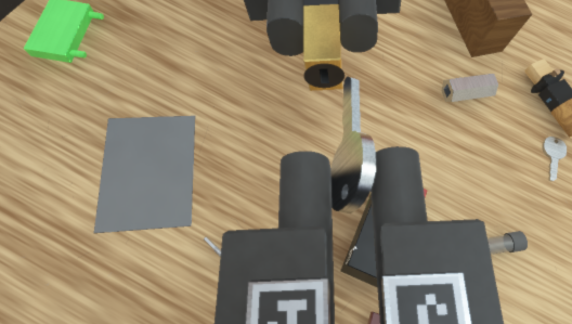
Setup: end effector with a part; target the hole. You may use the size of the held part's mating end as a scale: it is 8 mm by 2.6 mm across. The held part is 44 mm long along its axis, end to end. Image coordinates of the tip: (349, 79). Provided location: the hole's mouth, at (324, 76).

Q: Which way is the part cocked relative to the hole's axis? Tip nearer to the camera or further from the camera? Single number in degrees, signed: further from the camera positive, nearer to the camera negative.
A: +6.7

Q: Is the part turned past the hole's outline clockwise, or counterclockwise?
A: clockwise

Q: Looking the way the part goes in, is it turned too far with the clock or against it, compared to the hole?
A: With it

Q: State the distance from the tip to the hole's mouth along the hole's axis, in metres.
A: 0.0075 m

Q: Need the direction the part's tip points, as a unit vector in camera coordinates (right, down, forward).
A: [0.00, -0.85, 0.53]

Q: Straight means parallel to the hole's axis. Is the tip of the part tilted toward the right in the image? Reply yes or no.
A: yes

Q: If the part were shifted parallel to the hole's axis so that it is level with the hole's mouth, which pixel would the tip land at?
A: (348, 60)

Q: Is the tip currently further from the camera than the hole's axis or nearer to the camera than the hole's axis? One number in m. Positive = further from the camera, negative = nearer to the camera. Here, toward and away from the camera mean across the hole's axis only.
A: -0.0081

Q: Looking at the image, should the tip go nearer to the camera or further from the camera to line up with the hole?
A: Further

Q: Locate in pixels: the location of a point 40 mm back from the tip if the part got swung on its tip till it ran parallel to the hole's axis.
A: (355, 201)

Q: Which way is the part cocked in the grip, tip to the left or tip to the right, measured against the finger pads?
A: Right

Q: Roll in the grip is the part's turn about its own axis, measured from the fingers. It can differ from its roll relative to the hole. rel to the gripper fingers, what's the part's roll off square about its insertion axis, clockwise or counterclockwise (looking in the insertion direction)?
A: clockwise

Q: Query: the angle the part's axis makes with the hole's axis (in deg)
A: 7.0°
